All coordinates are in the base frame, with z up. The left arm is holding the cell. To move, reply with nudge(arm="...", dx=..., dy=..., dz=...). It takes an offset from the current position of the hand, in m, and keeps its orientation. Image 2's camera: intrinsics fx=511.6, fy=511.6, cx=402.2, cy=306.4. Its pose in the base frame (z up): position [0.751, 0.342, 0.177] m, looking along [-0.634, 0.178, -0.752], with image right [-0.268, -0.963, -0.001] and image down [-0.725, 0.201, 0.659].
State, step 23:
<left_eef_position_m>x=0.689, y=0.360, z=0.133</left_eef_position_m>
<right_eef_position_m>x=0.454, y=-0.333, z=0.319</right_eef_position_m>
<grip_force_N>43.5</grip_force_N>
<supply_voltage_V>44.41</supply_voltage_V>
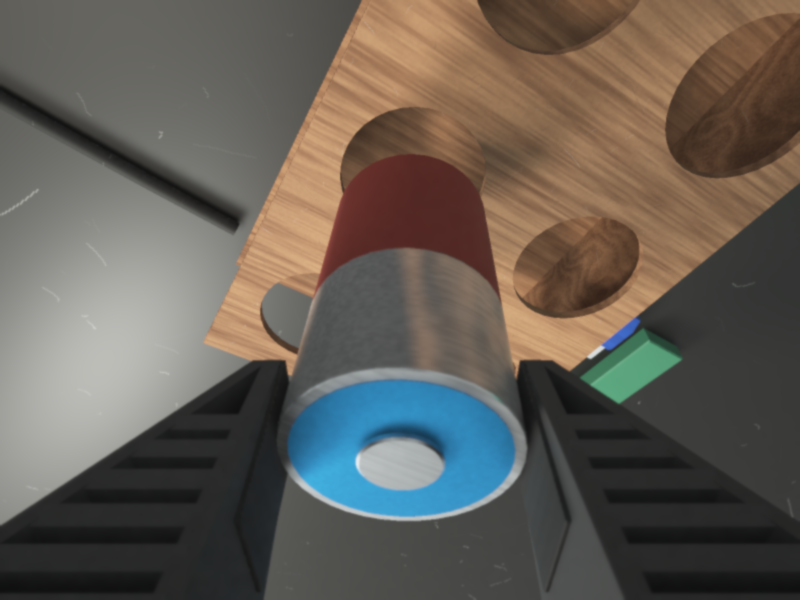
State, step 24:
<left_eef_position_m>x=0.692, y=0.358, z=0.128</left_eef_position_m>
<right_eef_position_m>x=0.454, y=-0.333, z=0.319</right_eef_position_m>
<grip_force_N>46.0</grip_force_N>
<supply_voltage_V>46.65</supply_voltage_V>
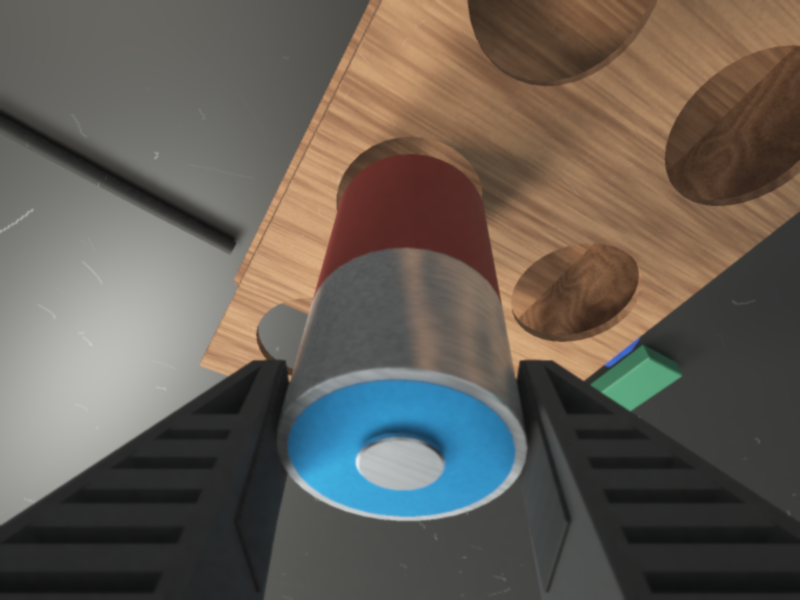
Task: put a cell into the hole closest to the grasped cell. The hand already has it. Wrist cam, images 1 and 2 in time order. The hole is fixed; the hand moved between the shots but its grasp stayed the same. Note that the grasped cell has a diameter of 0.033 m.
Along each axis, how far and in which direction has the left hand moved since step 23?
x=0.003, y=-0.002, z=-0.005
